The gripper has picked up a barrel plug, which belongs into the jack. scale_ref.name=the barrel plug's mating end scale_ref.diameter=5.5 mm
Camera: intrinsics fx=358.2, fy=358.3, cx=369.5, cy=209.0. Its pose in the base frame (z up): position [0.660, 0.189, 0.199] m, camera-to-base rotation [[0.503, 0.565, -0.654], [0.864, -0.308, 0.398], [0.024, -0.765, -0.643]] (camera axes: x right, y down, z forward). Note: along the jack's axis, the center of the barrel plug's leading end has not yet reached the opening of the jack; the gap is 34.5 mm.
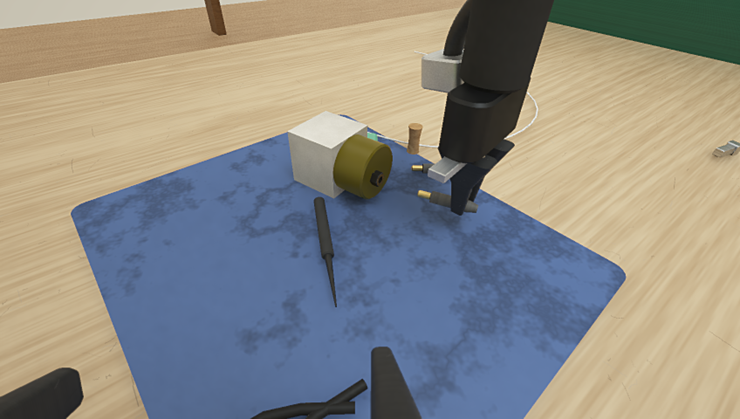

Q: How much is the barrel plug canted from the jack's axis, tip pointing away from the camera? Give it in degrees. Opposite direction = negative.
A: -9

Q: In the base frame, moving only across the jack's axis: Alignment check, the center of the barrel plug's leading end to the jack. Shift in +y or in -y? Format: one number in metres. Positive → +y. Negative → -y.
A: -0.0026

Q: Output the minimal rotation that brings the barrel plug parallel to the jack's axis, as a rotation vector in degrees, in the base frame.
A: [0, 0, -12]

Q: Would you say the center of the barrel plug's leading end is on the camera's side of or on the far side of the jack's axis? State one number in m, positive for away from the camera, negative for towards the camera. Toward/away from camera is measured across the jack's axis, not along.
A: 0.0023

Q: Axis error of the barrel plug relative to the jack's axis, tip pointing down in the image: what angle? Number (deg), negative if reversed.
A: 7

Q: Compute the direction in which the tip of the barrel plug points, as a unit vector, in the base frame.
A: [-0.80, -0.60, 0.00]
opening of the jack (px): [380, 179]
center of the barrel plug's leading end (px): [418, 193]
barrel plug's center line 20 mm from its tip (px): [442, 199]
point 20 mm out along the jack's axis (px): [400, 188]
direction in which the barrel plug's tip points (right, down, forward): [-0.92, -0.27, 0.28]
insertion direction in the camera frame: [-0.82, -0.38, 0.42]
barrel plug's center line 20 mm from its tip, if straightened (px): [440, 202]
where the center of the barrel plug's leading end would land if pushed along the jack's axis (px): [382, 178]
